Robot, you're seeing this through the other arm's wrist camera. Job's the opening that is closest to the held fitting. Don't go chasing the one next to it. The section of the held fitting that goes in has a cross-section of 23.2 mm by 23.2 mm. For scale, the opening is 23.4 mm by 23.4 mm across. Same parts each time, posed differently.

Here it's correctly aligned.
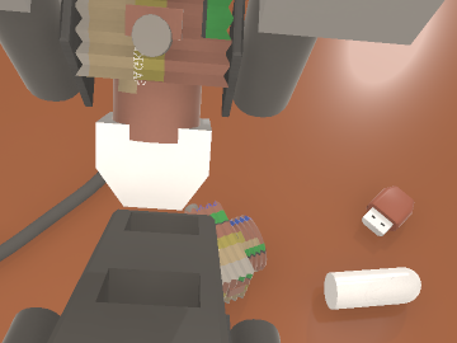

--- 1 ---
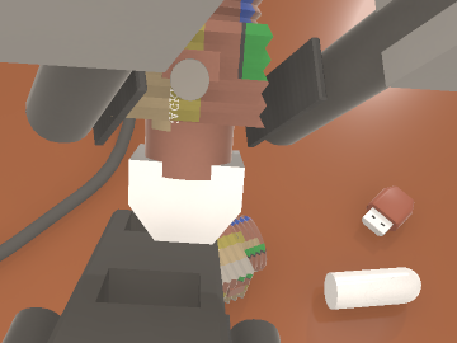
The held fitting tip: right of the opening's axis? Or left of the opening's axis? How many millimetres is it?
Right, 7.1 mm
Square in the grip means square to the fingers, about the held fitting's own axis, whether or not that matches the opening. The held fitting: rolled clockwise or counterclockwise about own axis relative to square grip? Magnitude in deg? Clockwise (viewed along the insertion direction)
Clockwise, 24°
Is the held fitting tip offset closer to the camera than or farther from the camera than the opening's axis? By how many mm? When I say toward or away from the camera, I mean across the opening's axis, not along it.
Closer, 3.7 mm
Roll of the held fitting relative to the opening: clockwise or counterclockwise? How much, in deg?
Clockwise, 1°
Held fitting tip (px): (184, 234)
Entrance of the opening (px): (151, 286)
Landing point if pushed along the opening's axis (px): (181, 293)

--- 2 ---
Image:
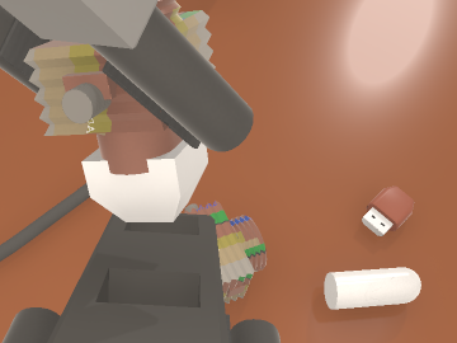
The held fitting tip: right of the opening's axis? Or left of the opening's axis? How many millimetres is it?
Right, 0.9 mm
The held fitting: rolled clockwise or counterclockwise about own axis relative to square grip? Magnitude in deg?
Counterclockwise, 28°
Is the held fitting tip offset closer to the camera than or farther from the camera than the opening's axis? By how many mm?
Farther, 17.3 mm
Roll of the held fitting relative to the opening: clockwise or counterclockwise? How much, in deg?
Clockwise, 18°
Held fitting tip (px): (157, 212)
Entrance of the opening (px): (151, 286)
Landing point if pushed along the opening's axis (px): (156, 263)

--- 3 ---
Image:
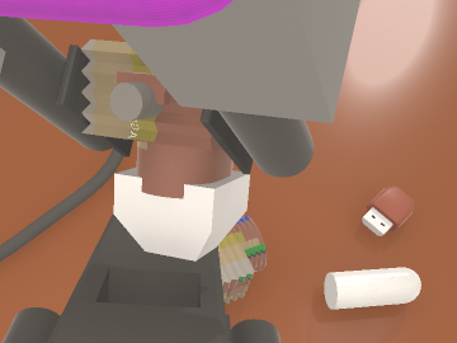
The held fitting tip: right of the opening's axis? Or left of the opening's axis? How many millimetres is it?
Right, 6.7 mm
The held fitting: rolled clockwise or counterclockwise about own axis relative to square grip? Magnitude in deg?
0°
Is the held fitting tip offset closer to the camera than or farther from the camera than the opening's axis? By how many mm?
0.0 mm
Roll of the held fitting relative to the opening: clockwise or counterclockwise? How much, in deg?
Clockwise, 23°
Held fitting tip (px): (181, 249)
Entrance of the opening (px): (151, 286)
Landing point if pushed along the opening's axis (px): (179, 287)
